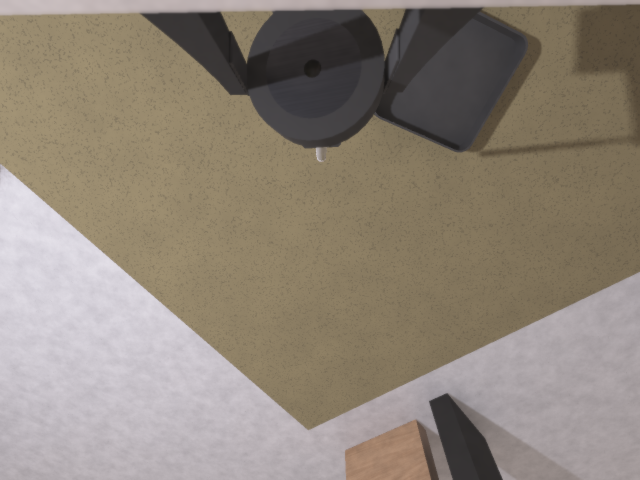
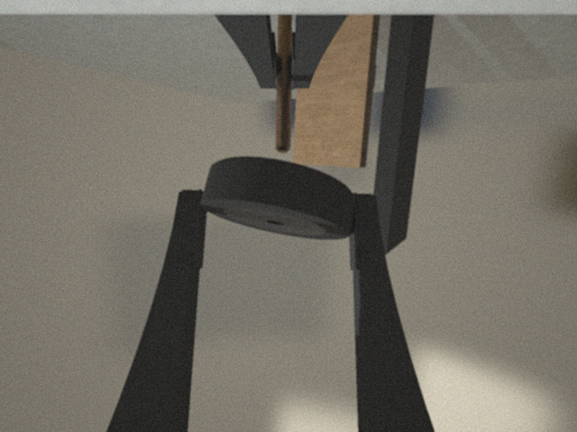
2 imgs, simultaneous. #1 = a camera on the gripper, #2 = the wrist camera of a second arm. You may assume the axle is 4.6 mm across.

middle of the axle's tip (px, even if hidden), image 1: (320, 112)
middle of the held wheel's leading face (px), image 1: (319, 83)
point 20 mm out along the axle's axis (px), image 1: (319, 96)
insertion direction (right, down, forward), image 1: [0.00, -0.14, 0.99]
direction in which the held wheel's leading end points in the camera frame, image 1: [0.19, -0.05, 0.98]
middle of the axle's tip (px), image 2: (283, 152)
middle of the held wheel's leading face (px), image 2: (282, 186)
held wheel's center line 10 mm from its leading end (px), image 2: (275, 221)
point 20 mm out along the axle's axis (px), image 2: (282, 219)
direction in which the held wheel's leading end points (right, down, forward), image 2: [0.19, -0.96, 0.21]
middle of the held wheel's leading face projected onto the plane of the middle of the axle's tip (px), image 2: (283, 145)
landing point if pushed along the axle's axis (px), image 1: (320, 94)
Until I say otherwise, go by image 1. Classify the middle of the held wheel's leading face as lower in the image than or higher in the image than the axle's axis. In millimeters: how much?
higher, 6 mm
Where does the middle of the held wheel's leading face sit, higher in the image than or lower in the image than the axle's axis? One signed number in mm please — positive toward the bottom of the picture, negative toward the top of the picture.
-6
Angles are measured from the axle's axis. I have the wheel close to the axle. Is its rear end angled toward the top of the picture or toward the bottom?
Top
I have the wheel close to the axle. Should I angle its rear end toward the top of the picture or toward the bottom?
Bottom
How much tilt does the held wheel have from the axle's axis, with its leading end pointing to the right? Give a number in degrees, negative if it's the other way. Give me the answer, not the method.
11
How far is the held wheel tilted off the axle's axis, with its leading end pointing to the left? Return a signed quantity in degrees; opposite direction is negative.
-11
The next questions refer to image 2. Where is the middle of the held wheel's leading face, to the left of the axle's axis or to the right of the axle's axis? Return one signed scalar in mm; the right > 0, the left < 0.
0
